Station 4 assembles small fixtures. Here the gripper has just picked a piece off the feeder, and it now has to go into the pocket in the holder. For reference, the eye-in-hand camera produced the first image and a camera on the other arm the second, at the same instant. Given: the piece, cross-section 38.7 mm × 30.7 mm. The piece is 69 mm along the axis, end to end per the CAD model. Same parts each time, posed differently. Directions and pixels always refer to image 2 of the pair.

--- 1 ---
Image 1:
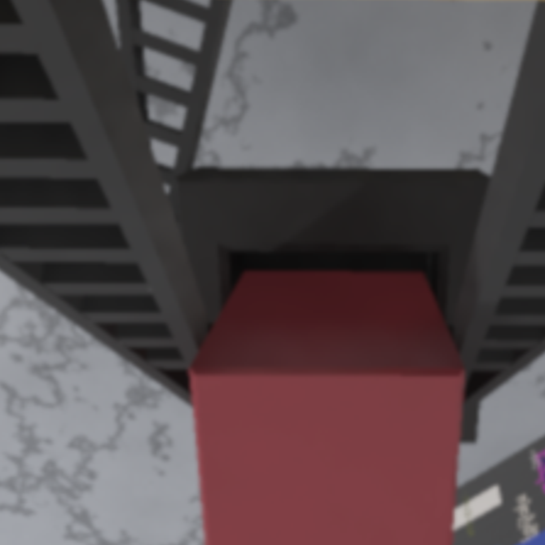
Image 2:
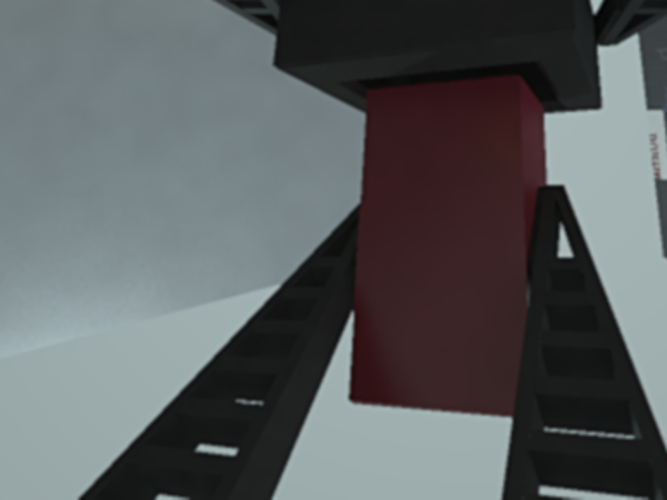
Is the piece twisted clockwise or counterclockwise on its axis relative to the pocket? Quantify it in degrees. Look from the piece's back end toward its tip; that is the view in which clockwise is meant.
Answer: 0 degrees

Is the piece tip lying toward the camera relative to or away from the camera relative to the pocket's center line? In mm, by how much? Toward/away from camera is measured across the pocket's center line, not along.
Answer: 0 mm

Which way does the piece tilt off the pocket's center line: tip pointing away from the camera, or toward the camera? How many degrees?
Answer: 0 degrees
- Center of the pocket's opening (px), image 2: [460, 96]
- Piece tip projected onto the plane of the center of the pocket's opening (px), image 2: [460, 96]

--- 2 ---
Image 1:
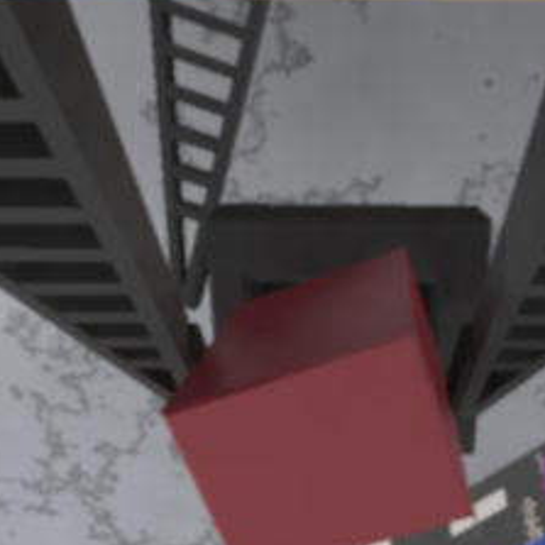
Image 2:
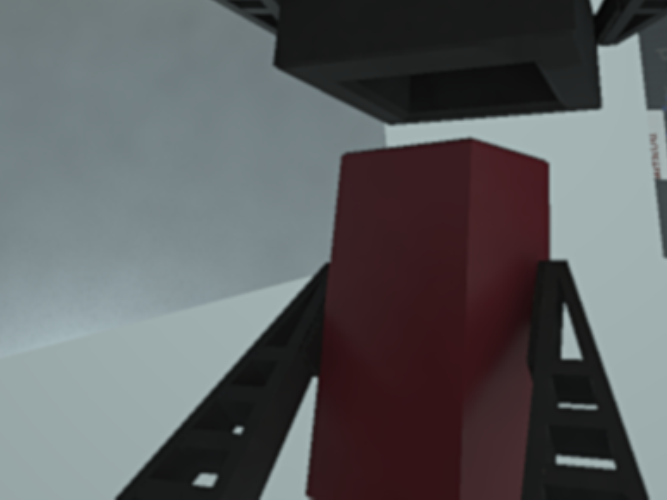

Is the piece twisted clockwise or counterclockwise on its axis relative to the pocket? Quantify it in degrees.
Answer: Counterclockwise, 20 degrees

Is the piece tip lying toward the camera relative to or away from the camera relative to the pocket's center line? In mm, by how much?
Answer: Toward, 9 mm

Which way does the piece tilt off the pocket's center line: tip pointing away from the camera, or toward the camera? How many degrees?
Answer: 0 degrees
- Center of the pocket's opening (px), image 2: [460, 96]
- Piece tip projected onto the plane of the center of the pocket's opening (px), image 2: [446, 85]

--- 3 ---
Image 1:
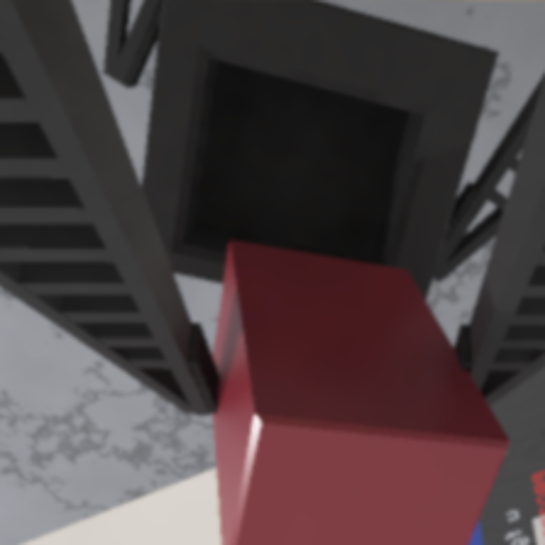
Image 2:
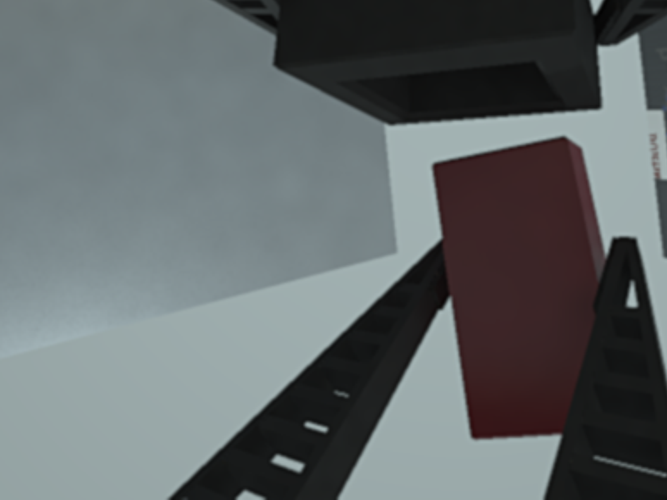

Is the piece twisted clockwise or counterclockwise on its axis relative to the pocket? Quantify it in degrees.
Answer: Counterclockwise, 1 degree

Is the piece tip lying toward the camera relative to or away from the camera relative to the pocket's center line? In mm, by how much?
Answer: Away, 24 mm

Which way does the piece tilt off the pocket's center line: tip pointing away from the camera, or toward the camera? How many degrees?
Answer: Toward, 3 degrees
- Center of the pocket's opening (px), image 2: [460, 96]
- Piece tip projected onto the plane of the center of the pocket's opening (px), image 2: [509, 117]

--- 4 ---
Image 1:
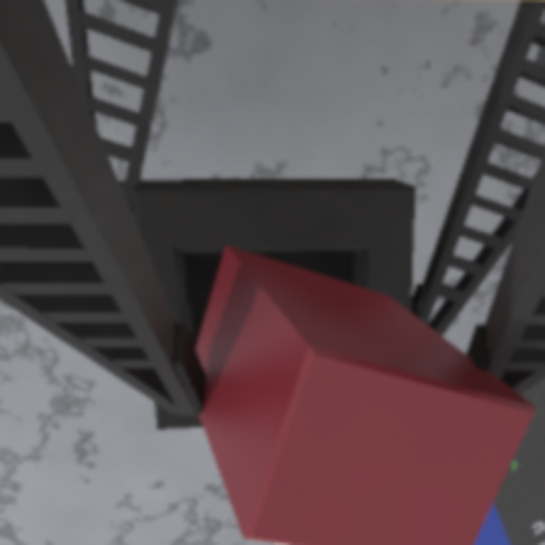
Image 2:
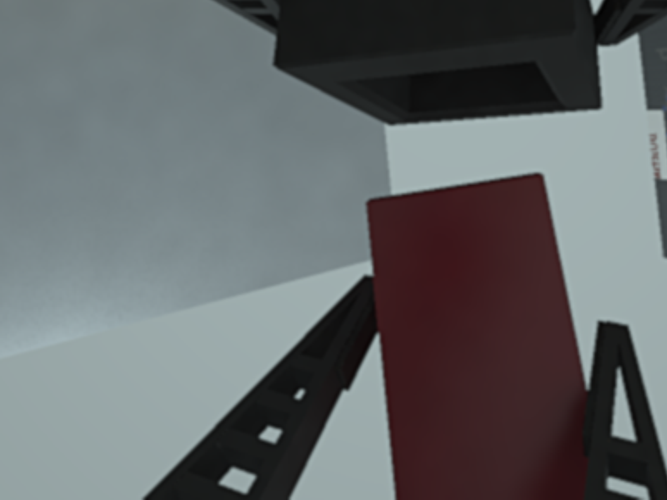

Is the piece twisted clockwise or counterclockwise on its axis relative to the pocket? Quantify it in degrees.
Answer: Clockwise, 20 degrees

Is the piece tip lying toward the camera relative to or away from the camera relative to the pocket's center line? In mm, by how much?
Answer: Toward, 4 mm

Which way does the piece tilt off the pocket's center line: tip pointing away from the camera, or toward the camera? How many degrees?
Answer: 0 degrees
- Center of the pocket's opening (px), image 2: [460, 96]
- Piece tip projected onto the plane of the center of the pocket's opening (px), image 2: [455, 91]

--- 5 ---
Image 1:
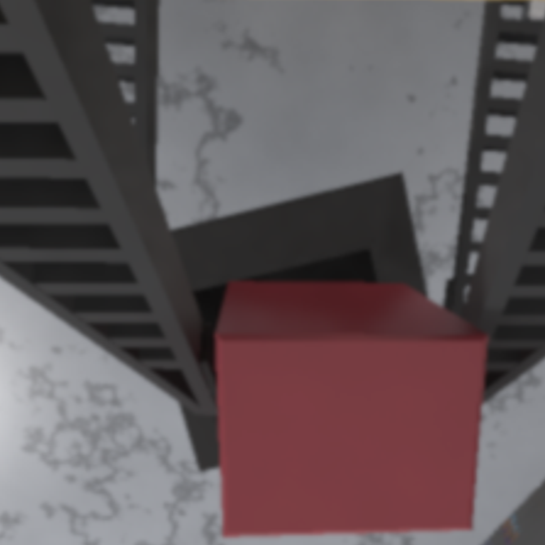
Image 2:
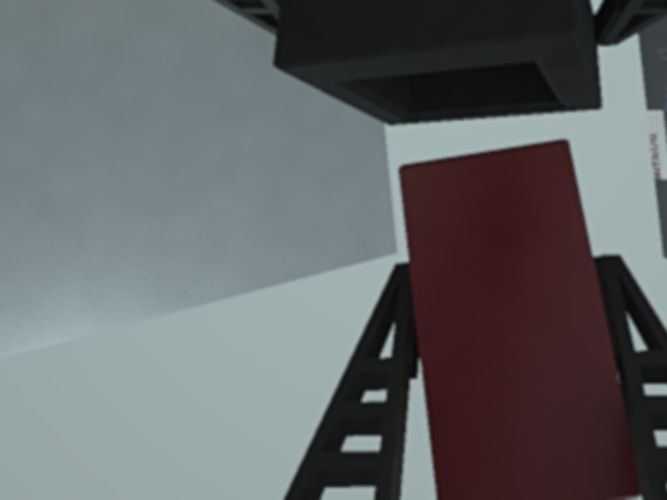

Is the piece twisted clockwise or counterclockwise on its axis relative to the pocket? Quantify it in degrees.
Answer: Clockwise, 14 degrees

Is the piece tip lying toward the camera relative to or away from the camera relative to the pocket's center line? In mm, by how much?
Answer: Toward, 2 mm

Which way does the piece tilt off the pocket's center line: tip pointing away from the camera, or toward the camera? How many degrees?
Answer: Toward, 2 degrees
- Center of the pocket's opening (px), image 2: [460, 96]
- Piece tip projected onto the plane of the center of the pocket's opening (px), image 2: [483, 94]
